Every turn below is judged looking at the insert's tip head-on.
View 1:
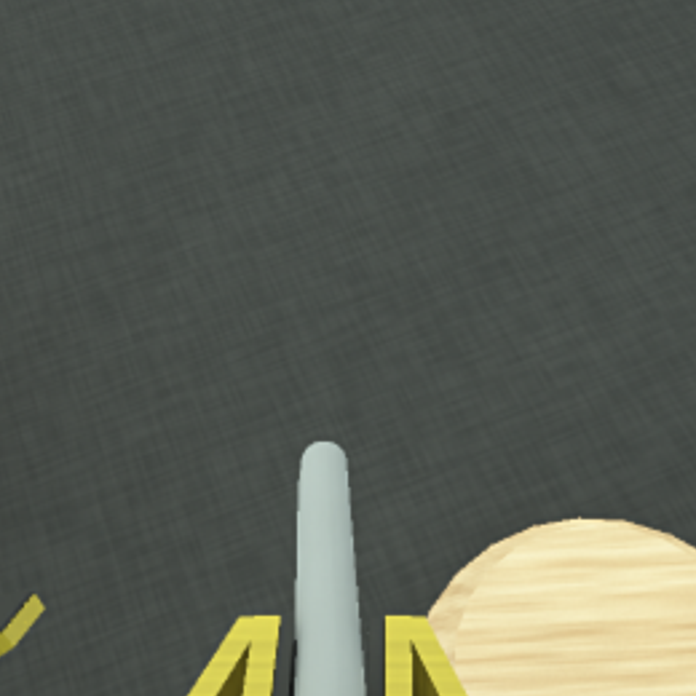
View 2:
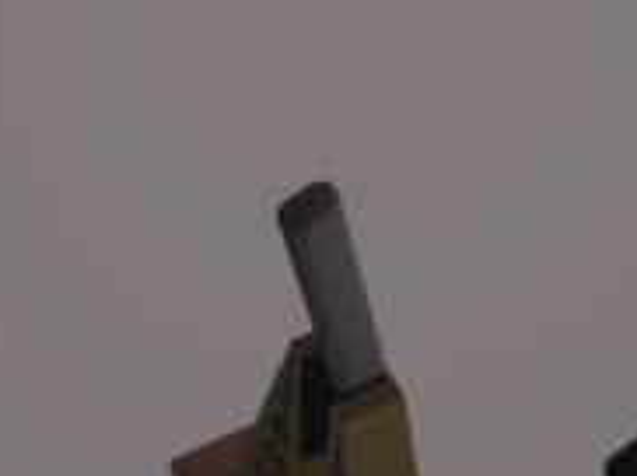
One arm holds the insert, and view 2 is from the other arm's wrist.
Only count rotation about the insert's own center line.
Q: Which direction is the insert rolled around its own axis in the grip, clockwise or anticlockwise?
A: anticlockwise
